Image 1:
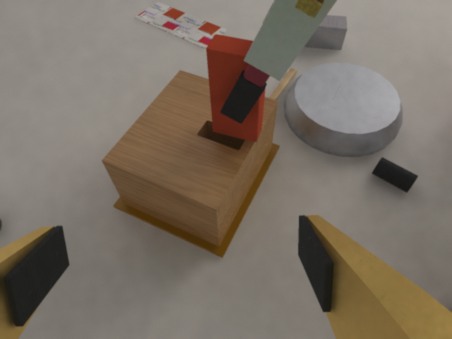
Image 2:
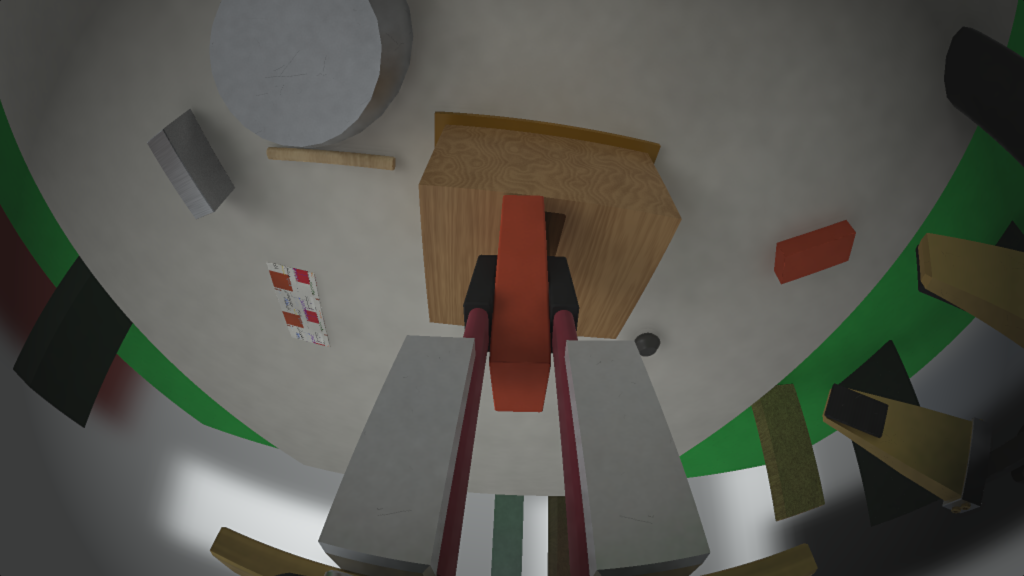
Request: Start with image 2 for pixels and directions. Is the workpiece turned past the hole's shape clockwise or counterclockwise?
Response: counterclockwise

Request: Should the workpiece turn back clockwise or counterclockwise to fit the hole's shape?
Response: clockwise

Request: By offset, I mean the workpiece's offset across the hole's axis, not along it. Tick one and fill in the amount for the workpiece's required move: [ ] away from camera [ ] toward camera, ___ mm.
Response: Away from camera, 9.7 mm

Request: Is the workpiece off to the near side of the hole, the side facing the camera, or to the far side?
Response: near

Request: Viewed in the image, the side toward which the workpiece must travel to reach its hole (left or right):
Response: Right

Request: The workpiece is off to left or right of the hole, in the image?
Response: Left

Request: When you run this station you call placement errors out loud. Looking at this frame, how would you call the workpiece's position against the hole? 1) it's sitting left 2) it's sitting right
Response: 1
